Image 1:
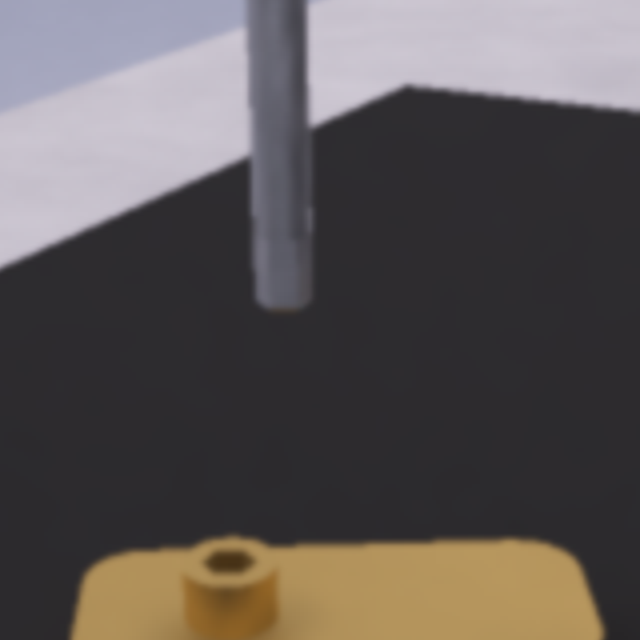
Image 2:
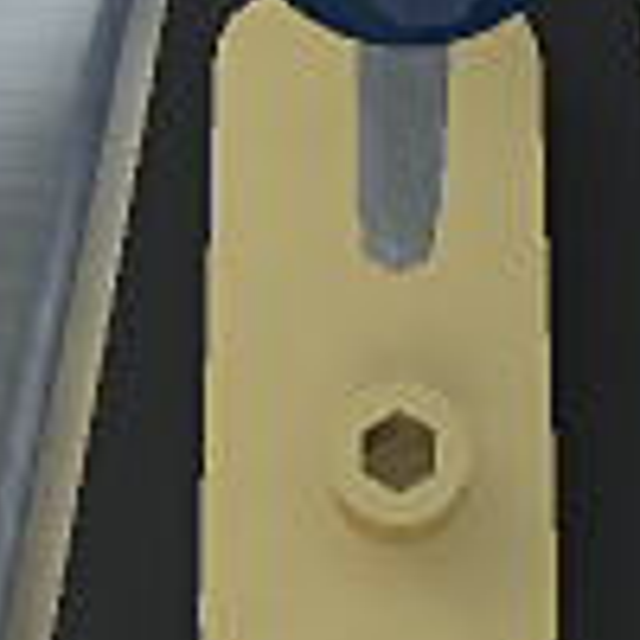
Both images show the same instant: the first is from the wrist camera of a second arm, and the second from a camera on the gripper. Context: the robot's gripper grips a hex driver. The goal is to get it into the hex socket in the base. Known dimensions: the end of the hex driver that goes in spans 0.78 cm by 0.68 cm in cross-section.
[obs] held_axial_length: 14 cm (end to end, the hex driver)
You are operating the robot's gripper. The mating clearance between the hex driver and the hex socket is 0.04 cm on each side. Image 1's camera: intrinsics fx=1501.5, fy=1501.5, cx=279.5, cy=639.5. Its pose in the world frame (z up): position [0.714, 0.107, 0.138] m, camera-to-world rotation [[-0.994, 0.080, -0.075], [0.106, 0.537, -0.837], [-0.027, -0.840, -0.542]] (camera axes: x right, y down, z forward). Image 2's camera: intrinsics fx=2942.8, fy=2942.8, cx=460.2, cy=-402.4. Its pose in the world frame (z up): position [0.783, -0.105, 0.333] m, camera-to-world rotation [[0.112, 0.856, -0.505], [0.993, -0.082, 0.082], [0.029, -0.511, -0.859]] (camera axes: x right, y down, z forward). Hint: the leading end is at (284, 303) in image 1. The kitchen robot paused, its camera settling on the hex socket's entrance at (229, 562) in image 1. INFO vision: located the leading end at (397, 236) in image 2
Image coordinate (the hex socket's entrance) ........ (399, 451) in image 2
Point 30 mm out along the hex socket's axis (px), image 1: (219, 379)
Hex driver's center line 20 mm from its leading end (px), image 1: (280, 157)
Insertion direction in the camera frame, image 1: [0.03, 0.84, 0.54]
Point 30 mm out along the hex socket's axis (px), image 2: (402, 370)
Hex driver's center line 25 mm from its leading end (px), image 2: (400, 143)
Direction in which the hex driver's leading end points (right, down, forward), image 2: [-0.03, 0.51, 0.86]
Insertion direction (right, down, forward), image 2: [-0.03, 0.51, 0.86]
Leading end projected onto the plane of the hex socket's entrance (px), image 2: (393, 361)
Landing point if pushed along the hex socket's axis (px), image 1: (291, 558)
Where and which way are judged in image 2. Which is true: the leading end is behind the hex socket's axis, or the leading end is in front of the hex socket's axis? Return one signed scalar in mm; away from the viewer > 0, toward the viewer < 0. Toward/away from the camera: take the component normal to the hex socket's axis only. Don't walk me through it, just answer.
9.5
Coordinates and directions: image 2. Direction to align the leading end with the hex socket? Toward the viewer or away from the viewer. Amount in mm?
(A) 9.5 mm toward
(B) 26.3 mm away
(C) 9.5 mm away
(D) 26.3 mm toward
A
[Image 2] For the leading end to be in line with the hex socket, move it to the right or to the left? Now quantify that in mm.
Right, 1.0 mm
